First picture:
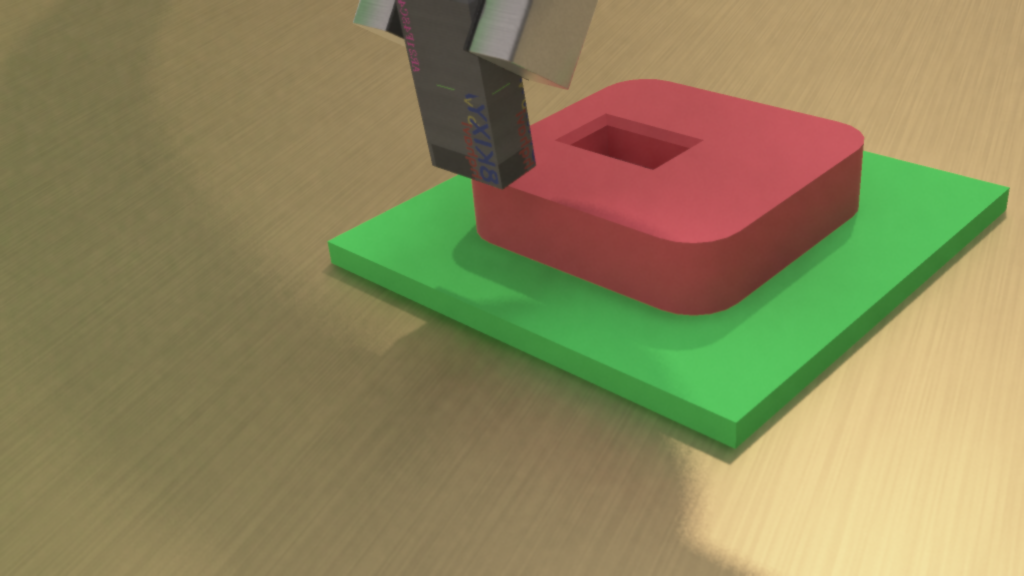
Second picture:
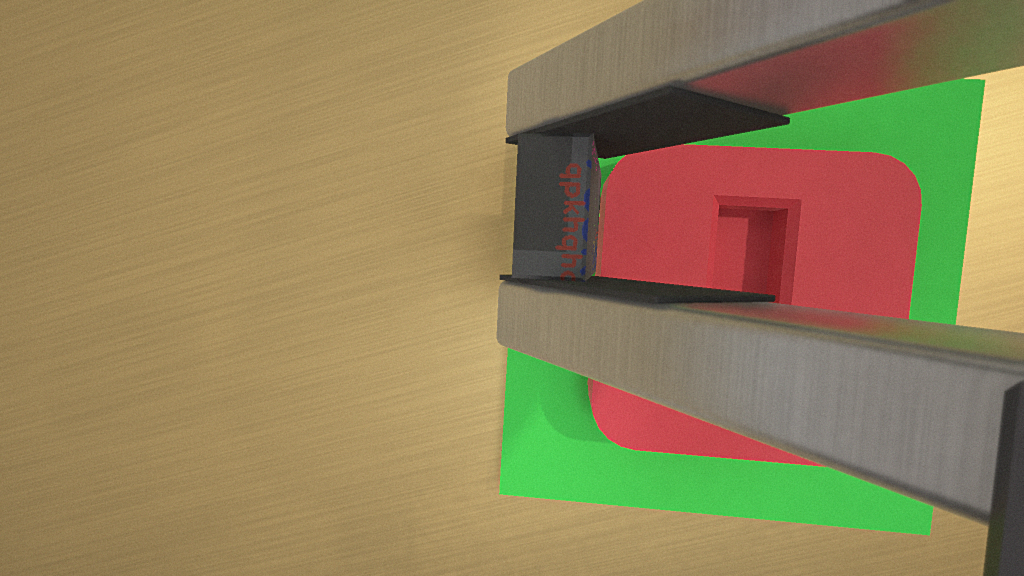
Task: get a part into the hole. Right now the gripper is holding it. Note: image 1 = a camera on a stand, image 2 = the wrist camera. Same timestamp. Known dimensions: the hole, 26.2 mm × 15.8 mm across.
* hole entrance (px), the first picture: [628, 140]
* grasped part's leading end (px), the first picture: [484, 167]
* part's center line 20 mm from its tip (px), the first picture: [468, 85]
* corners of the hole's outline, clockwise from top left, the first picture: [565, 139], [606, 117], [692, 141], [651, 164]
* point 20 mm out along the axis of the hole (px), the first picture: [625, 60]
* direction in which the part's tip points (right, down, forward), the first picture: [0.15, 0.80, 0.58]
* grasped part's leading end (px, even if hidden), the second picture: [574, 222]
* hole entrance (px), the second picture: [751, 262]
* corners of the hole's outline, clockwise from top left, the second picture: [721, 204], [791, 207], [781, 320], [711, 315]
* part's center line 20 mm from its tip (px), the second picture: [565, 216]
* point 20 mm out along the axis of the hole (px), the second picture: [788, 264]
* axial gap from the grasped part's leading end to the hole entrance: 8 mm
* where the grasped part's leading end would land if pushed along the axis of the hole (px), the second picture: [573, 224]
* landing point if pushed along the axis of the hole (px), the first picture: [487, 198]
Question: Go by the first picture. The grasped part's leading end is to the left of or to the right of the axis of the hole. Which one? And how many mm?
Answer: 33 mm left
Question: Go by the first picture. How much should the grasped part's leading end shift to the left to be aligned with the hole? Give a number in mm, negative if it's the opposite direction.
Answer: -33
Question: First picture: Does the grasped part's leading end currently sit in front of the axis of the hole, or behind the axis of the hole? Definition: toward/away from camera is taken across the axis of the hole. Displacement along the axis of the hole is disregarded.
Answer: in front
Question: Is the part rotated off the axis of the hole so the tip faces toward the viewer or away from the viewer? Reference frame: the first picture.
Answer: away
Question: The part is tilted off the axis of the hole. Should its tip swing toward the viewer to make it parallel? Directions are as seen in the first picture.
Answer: yes
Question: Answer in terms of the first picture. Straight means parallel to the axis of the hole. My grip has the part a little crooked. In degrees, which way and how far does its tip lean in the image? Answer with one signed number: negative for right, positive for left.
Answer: -4°
